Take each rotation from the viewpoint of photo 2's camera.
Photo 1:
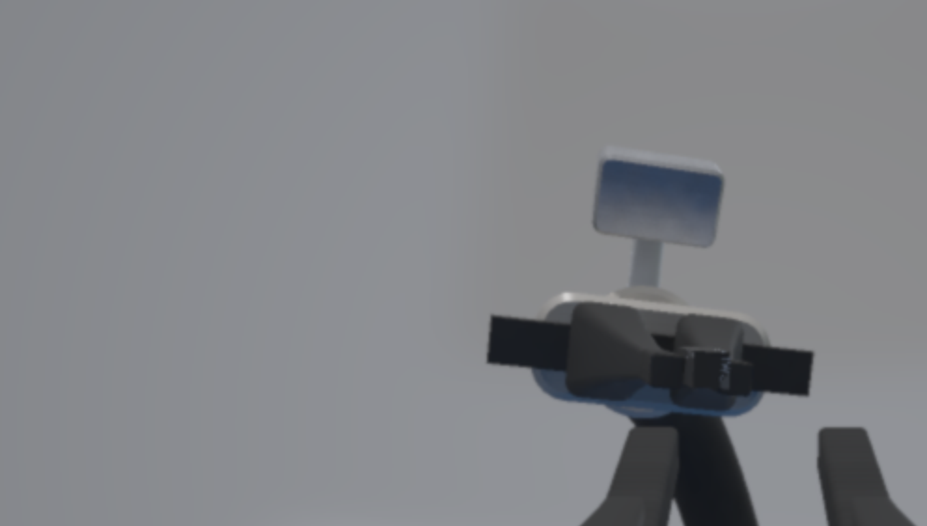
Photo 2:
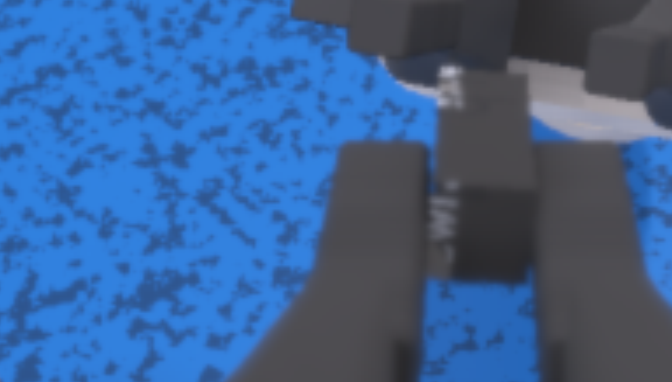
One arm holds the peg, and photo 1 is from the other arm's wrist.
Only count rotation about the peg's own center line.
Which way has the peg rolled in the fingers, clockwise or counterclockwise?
clockwise
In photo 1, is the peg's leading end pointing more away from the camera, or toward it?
toward
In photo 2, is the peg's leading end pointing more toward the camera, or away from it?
away
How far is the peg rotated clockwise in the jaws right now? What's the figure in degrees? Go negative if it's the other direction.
+4.6
